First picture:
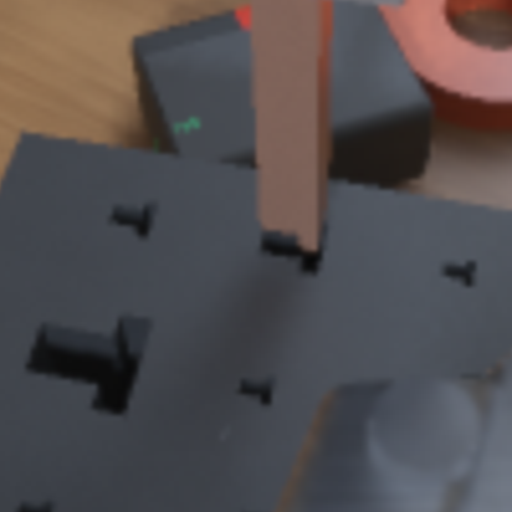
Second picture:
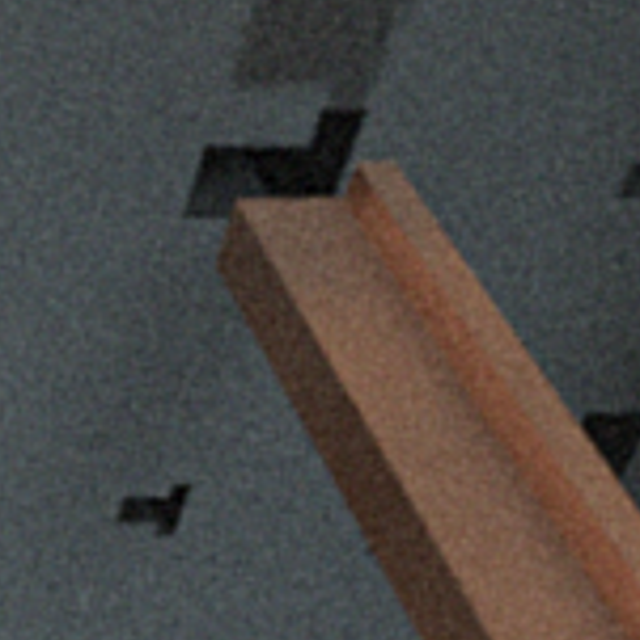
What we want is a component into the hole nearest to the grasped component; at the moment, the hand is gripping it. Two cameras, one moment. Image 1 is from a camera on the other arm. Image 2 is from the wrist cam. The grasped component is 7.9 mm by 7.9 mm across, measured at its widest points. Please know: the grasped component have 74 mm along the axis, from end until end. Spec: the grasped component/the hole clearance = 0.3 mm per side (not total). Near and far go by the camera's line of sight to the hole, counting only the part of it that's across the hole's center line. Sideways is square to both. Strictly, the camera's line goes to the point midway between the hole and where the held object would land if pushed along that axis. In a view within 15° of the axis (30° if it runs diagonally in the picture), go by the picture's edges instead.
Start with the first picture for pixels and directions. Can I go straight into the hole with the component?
Yes. It's lined up and straight, so push it straight in.
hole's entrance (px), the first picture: (292, 244)
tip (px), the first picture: (292, 223)
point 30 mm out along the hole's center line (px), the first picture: (291, 100)
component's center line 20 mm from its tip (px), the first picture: (291, 128)
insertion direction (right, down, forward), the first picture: [0.03, 0.59, 0.81]
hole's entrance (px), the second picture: (266, 182)
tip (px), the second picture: (293, 226)
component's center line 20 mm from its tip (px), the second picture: (419, 433)
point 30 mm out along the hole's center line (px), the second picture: (456, 495)
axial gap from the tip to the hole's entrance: 4.8 mm
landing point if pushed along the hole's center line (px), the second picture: (266, 182)
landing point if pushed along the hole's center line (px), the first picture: (292, 244)
